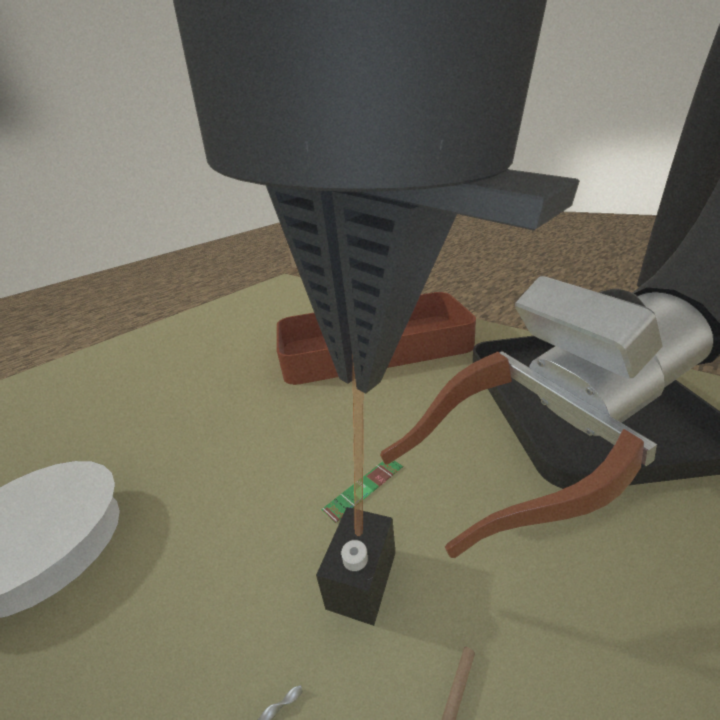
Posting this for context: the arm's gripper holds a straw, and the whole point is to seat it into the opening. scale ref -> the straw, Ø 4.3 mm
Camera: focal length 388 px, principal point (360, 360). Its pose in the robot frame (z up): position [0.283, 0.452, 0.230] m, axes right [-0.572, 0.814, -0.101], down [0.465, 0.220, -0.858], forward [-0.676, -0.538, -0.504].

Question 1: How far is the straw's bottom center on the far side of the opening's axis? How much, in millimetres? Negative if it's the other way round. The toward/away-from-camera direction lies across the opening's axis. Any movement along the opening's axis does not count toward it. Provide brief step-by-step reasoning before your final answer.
Bottom at (358, 532), opening at (353, 551)
Gap along the axis ≈ 4.2 mm
Pushed straight in, it lands at (359, 537)
Its miss has a component of 12.7 px farther from the camera
Scale that way ≈ 1.69 px/mm
Offset = 12.7 / 1.69 = 7.5 mm
Answer: +7.5
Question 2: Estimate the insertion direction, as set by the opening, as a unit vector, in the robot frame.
[0.00, 0.00, -1.00]
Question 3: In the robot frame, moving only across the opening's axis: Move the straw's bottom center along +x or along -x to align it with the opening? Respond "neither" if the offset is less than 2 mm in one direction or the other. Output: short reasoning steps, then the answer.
Move right ≈ -4.2 mm, along [-0.70, 0.72, 0.00]
Move farther from the camera ≈ -7.5 mm, along [-0.72, -0.70, 0.00]
x: -4.2 × -0.7 + -7.5 × -0.72 = 8.3 mm
Answer: +x
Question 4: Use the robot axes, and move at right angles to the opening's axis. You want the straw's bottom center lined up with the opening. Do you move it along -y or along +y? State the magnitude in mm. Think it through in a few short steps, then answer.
Move right ≈ -4.2 mm, along [-0.70, 0.72, 0.00]
Move farther from the camera ≈ -7.5 mm, along [-0.72, -0.70, 0.00]
y: -4.2 × 0.72 + -7.5 × -0.7 = 2.2 mm
Answer: 2.2 mm +y
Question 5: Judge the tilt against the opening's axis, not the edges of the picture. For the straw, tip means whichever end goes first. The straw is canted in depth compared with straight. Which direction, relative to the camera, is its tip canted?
Away from the camera
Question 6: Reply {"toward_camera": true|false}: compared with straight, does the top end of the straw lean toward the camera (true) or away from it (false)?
{"toward_camera": true}
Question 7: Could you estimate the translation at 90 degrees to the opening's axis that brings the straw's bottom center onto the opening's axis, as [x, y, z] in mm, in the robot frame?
[8.3, 2.2, 0.0]
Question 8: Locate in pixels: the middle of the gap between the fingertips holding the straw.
(360, 380)
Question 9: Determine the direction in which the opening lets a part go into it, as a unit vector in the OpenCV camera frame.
[0.10, 0.86, 0.50]
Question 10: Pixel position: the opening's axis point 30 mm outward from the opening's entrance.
(347, 513)
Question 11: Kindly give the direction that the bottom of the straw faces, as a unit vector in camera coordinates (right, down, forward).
[0.00, 0.80, 0.59]
